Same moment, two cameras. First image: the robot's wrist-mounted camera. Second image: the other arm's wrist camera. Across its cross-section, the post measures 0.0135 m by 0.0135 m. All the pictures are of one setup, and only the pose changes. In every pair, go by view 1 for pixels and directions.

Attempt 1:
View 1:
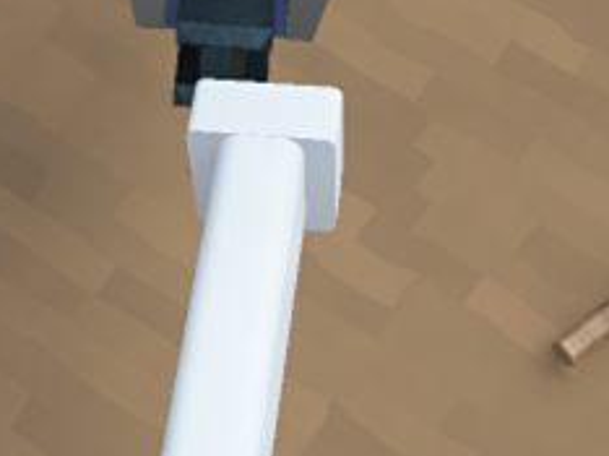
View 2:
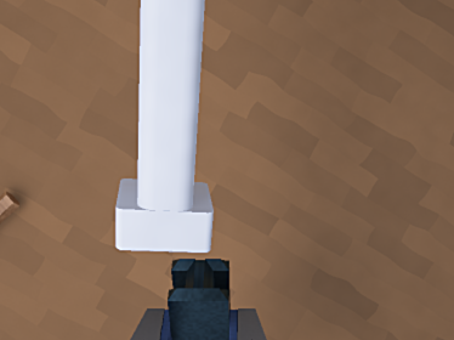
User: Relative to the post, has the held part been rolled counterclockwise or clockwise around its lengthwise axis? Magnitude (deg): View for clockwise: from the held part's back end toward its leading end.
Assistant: counterclockwise, 6°
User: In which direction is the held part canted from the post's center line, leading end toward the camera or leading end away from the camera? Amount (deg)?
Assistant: toward, 16°
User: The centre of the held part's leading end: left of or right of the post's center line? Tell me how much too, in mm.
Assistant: right, 7.2 mm
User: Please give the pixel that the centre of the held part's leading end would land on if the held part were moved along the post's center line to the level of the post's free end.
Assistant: (272, 89)
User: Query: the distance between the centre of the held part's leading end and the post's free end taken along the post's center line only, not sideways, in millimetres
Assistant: 10.5 mm

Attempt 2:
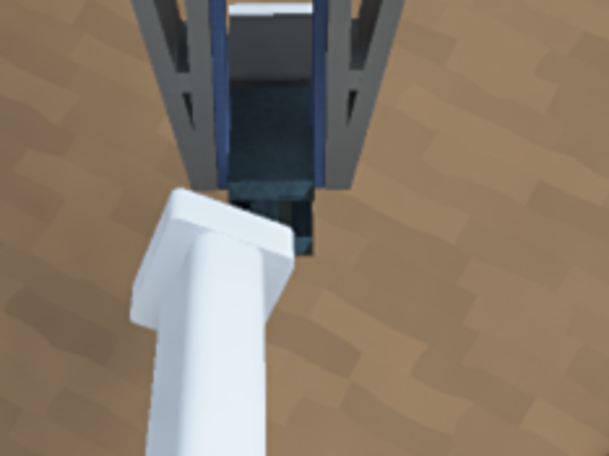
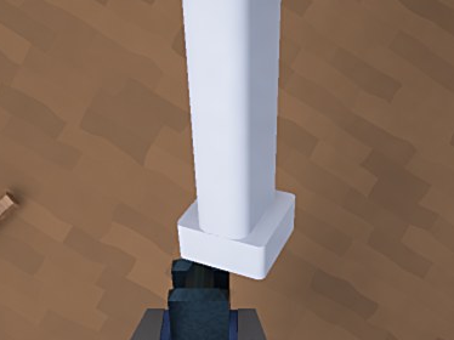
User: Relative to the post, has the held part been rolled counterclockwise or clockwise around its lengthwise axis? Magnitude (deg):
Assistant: clockwise, 24°
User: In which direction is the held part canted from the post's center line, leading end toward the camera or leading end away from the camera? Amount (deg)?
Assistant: 0°
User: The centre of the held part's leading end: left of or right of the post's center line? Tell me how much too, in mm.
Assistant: left, 8.9 mm
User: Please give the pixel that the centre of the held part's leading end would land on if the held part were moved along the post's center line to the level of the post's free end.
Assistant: (214, 228)
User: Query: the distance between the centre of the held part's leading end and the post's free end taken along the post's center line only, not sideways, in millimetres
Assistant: 9.0 mm

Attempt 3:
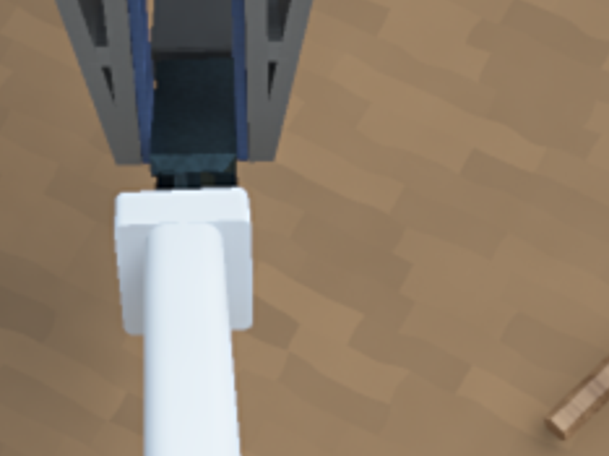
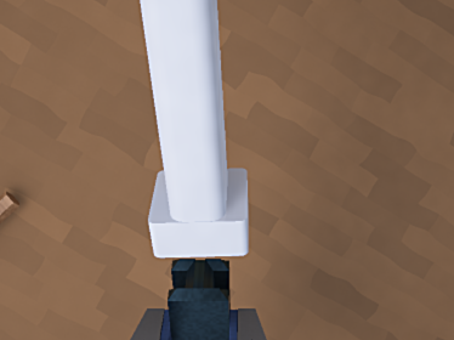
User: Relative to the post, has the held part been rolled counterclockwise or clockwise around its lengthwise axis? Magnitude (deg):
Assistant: 0°
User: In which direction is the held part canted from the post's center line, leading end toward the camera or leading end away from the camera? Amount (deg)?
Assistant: toward, 1°
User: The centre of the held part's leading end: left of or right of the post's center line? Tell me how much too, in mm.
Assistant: left, 1.4 mm
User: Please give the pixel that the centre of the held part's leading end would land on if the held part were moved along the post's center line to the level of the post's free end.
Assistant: (185, 202)
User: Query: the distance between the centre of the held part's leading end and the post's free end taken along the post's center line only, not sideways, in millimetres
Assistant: 12.5 mm
